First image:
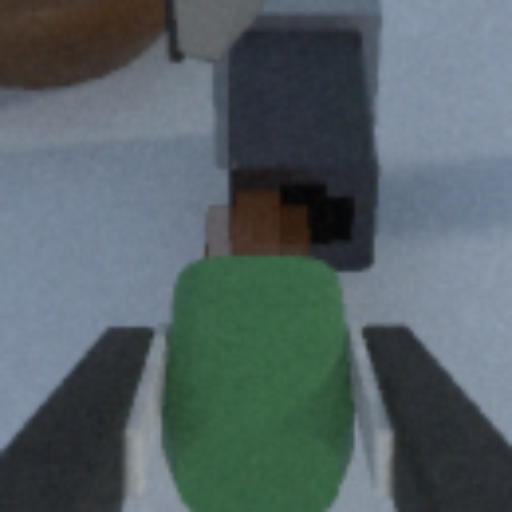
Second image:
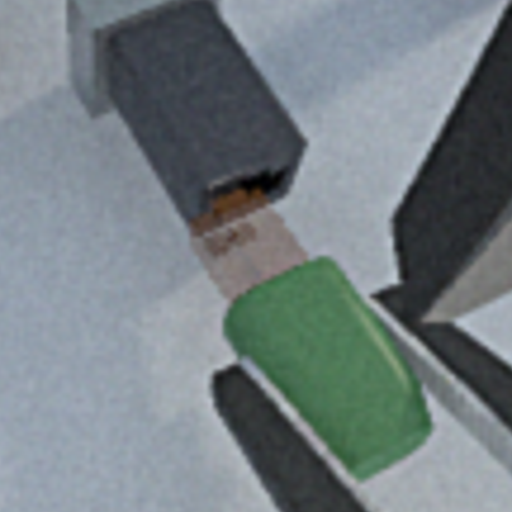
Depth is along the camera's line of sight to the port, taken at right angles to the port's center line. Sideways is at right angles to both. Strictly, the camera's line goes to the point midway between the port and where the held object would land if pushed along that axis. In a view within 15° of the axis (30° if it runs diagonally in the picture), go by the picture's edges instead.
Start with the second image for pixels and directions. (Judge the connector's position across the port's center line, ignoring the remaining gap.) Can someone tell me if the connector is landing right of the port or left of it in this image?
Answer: It's landing left of it.

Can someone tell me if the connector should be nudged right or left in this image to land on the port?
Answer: It should be nudged right.

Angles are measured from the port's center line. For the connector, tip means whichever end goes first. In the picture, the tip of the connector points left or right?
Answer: left

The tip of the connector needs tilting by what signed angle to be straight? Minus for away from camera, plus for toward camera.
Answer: +8°

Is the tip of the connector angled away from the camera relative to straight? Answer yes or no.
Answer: yes

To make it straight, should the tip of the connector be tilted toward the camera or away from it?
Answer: The tip should be tilted 8° toward the camera.
